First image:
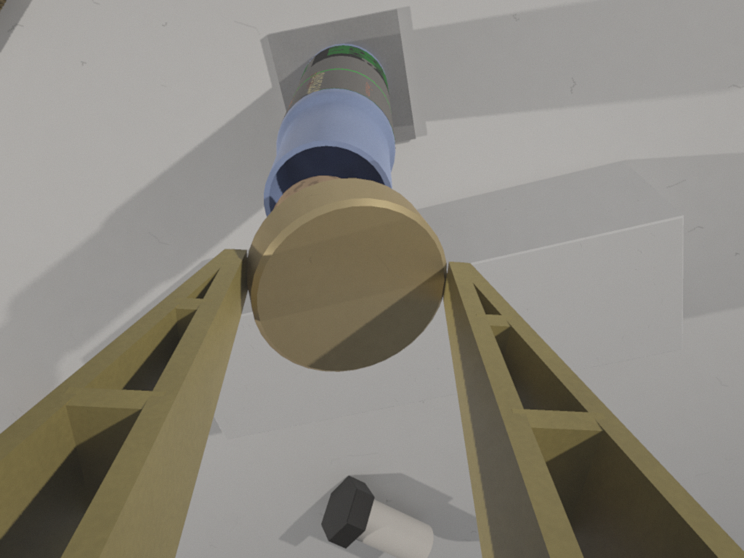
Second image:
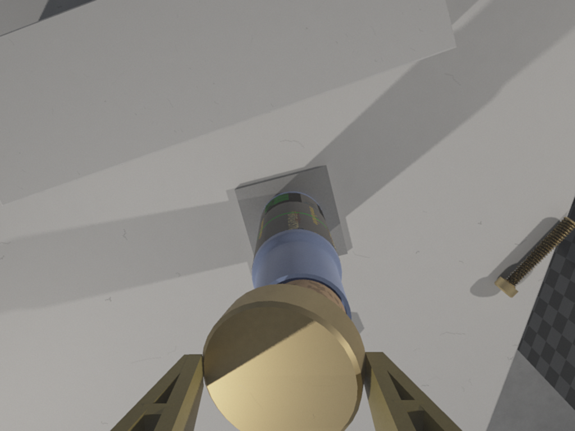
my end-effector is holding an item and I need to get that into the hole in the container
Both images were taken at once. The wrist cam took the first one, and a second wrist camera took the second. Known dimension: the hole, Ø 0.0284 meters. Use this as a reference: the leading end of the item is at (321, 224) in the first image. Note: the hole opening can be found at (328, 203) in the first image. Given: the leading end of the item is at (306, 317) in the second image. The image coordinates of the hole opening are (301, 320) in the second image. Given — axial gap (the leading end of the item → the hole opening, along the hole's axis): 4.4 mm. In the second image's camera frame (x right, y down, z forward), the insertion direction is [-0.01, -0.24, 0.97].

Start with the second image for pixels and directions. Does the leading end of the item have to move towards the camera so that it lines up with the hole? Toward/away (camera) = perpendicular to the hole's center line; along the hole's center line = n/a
no
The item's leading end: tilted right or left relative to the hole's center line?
right
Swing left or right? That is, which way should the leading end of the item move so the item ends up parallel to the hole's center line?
left
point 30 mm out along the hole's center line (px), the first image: (320, 265)
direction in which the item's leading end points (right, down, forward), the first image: [-0.26, -0.50, 0.83]
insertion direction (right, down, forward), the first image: [0.00, -0.51, 0.86]
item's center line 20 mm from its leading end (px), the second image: (289, 353)
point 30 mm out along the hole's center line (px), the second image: (306, 378)
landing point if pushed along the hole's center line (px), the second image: (305, 310)
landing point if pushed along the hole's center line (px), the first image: (322, 216)
